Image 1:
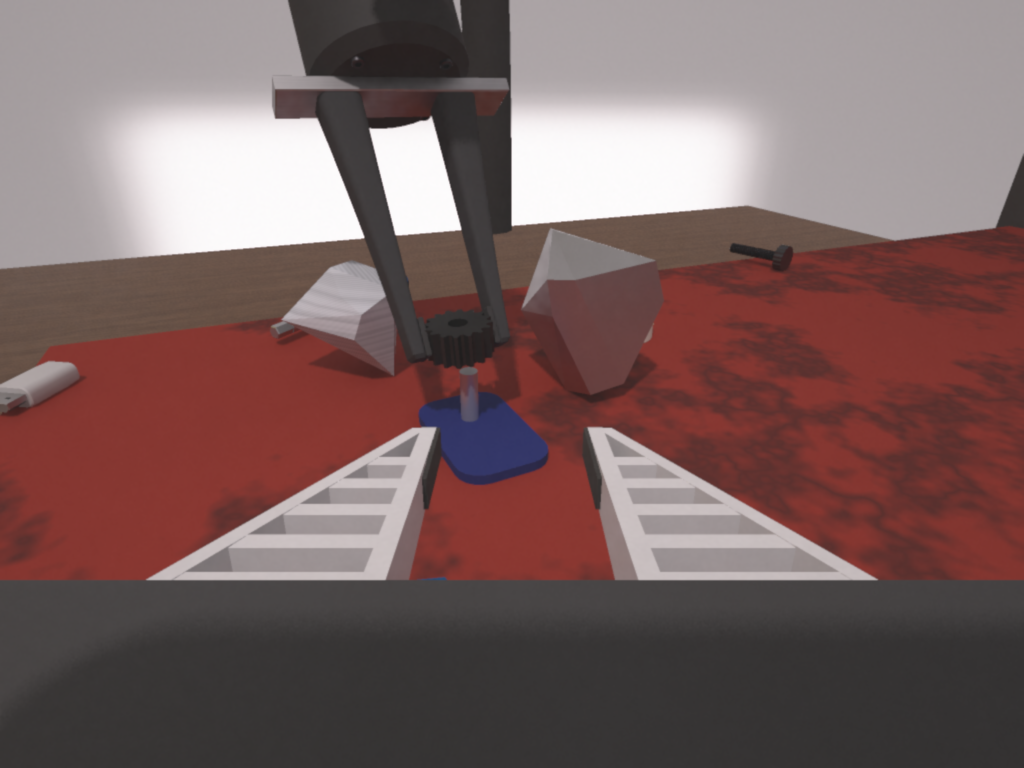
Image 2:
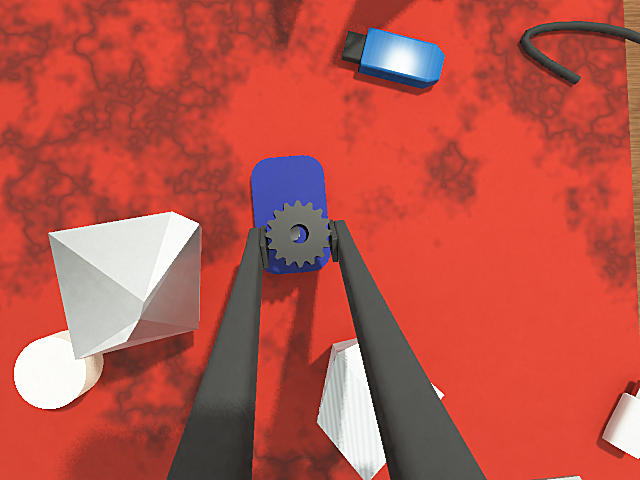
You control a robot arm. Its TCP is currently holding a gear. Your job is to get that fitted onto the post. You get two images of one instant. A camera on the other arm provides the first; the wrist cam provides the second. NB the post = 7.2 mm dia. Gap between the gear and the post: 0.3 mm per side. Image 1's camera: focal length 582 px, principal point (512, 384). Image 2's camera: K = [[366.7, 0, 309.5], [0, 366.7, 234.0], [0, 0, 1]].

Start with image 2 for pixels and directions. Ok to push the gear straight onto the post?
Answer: Not yet. Tilt the gear's upper end 4 degrees left, pivoting on its bottom. Move the gear 2.4 mm left and 1.8 mm up in the image. Then push it straight on.
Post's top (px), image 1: (468, 371)
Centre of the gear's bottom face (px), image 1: (460, 352)
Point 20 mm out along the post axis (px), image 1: (467, 323)
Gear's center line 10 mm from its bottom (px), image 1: (458, 329)
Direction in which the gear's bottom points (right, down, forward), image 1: [0.04, 0.86, 0.50]
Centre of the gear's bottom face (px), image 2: (297, 235)
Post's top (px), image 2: (292, 232)
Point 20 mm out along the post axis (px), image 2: (291, 230)
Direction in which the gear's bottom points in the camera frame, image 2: [-0.09, 0.06, 0.99]
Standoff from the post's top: 7.5 mm
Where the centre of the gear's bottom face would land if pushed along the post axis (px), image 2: (297, 236)
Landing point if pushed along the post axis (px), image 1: (461, 370)
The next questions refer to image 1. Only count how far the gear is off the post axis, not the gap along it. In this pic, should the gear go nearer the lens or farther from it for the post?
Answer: Nearer
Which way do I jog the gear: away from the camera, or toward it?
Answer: toward
